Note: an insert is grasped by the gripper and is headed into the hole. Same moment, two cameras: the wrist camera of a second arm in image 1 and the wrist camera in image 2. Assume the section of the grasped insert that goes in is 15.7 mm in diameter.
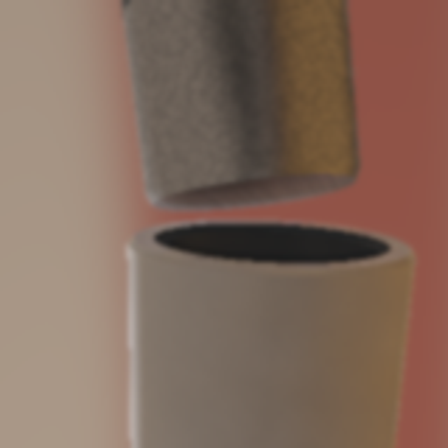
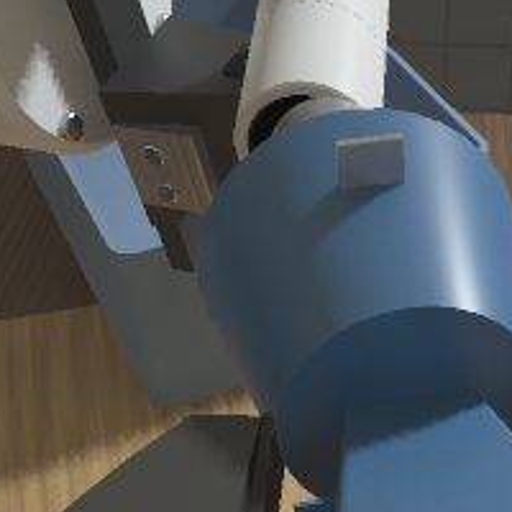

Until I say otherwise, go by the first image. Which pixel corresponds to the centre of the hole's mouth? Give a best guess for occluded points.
[272, 241]

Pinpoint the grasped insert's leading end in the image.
[254, 194]

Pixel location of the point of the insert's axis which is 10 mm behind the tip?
[238, 41]

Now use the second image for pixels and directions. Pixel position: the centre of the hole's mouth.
[307, 148]

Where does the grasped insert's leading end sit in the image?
[324, 150]

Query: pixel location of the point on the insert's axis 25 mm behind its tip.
[355, 245]

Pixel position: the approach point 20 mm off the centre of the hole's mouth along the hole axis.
[295, 245]

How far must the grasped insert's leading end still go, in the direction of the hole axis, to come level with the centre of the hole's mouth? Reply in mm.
3 mm

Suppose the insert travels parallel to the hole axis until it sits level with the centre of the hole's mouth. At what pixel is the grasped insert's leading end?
[325, 138]

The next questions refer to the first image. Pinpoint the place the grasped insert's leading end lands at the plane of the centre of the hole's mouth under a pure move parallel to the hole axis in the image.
[252, 233]

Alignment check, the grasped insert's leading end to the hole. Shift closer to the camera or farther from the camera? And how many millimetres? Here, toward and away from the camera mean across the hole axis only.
3 mm closer

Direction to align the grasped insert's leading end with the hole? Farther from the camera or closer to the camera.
Closer

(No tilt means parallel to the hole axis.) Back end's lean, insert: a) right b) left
b

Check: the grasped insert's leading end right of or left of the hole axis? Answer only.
Left

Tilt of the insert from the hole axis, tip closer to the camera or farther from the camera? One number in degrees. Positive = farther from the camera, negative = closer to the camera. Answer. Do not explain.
-14

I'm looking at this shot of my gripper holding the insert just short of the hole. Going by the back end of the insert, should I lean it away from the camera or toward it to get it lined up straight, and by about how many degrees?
Toward the camera, 14°
